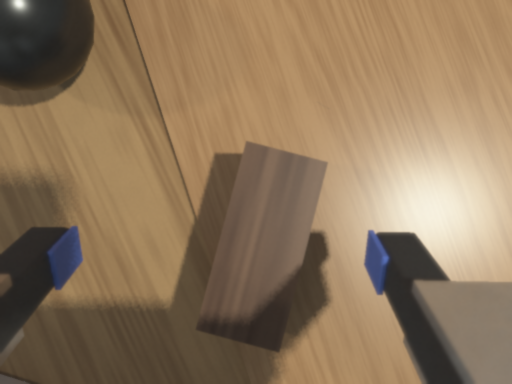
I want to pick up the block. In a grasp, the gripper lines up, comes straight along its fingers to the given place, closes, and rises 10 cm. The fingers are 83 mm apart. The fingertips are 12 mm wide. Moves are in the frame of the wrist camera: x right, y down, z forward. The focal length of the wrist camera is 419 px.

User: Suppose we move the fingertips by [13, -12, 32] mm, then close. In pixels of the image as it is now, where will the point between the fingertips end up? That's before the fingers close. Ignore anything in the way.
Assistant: [265, 200]

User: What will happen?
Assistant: It's held firmly, and lifts cleanly.

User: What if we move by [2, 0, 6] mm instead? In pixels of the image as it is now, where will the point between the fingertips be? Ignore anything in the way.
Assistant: [231, 242]

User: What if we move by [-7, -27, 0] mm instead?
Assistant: [198, 153]
